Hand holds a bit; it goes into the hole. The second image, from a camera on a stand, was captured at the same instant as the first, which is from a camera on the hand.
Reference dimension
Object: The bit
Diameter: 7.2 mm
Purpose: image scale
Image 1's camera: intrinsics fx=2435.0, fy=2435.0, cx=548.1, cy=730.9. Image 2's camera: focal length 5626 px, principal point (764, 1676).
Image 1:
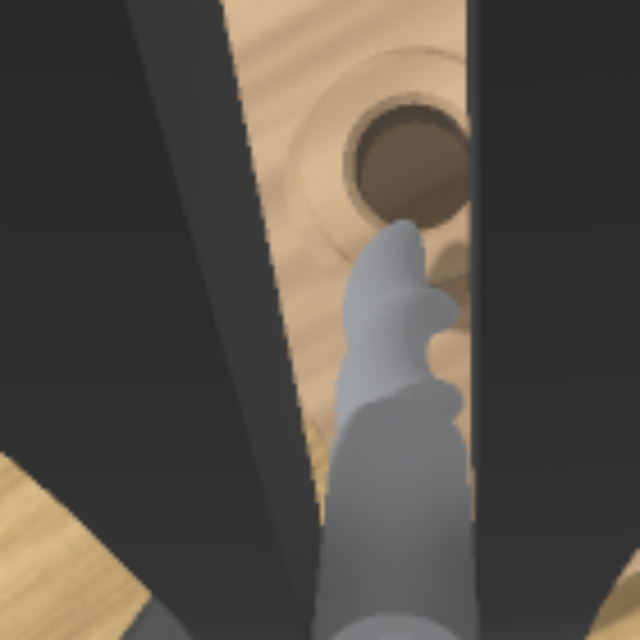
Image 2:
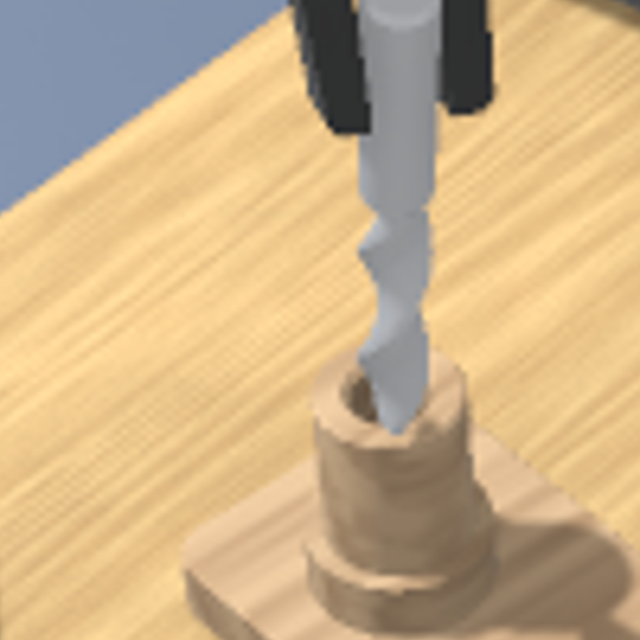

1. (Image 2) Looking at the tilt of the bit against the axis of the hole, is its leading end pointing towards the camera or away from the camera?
away
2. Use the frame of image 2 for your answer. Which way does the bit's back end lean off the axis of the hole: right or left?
right
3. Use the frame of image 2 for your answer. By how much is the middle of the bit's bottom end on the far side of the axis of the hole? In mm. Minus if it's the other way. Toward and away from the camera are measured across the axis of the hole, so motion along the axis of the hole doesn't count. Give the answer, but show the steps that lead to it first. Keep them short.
Leading end at (391, 404), hole at (389, 391)
Gap along the axis ≈ 4.8 mm
Pushed straight in, it lands at (394, 440)
Its miss has a component of 49.7 px towards the camera
Scale that way ≈ 6.99 px/mm
Offset = 49.7 / 6.99 = 7.1 mm
=> -7.1
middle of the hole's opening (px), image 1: (415, 166)
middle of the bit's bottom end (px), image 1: (401, 272)
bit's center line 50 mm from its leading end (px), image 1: (397, 551)
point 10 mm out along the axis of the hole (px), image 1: (413, 157)
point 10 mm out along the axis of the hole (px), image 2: (383, 314)
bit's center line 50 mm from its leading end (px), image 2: (398, 103)
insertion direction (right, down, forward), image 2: [0.00, 0.57, 0.82]
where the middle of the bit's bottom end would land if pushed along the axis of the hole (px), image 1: (402, 273)
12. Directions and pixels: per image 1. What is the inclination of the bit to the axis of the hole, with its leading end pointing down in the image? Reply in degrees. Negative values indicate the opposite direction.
-16
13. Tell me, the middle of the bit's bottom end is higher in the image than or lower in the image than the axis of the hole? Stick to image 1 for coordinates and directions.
lower
